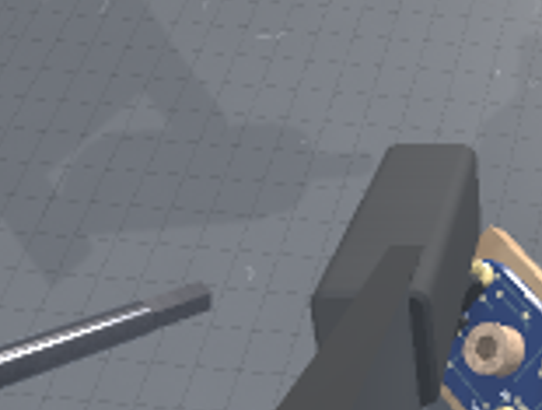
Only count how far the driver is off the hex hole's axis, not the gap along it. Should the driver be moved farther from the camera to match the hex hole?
No
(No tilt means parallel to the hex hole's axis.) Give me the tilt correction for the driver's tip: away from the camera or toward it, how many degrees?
Away from the camera, 4°
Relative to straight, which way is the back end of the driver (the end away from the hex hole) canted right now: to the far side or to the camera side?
Far side
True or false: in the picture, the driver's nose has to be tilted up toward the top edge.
False
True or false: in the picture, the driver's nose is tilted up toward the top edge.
True
